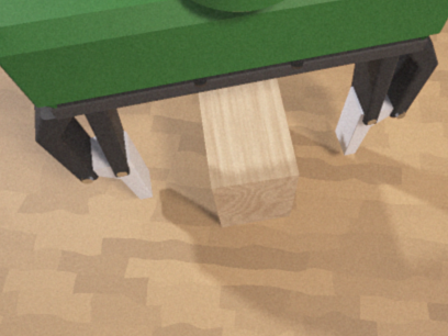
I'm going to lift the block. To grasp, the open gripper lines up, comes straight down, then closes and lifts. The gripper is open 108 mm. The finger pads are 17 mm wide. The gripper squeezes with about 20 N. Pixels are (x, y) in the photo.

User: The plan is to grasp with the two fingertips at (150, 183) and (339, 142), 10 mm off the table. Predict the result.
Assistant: It's held firmly, and lifts cleanly.
